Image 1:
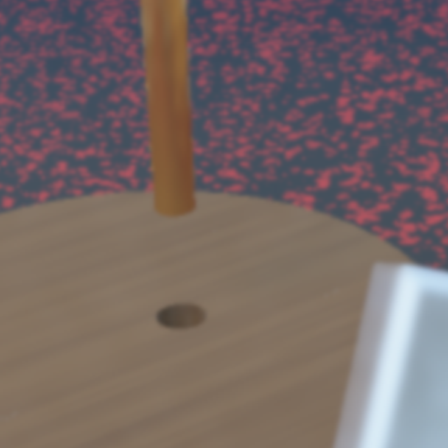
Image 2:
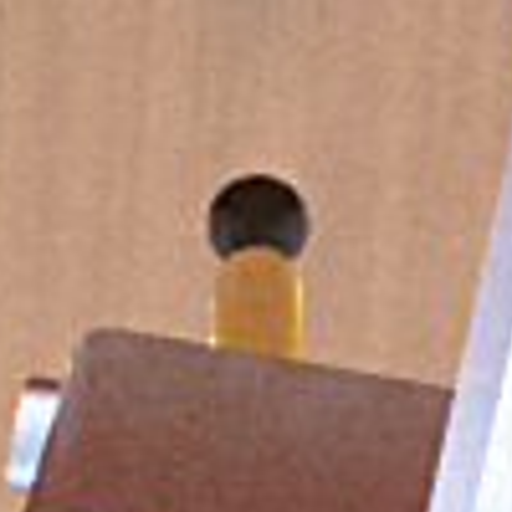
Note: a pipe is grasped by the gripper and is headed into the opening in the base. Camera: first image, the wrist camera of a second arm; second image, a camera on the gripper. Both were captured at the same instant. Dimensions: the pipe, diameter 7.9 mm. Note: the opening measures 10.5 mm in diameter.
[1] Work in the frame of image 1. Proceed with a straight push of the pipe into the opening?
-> Yes. It's lined up and straight, so push it straight in.
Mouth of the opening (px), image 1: (181, 316)
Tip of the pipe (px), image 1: (175, 207)
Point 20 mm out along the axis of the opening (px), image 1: (176, 224)
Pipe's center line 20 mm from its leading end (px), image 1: (169, 104)
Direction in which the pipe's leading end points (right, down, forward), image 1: [0.05, 0.77, 0.63]
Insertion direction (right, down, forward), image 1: [0.05, 0.77, 0.63]
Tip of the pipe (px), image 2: (257, 289)
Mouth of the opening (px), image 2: (257, 224)
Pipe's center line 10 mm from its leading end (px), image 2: (257, 321)
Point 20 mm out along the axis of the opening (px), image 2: (258, 278)
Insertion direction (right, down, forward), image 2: [0.00, -0.22, 0.98]
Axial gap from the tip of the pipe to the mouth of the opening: 23.5 mm
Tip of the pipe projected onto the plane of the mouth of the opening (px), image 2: (257, 224)
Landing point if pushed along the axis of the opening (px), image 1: (181, 316)
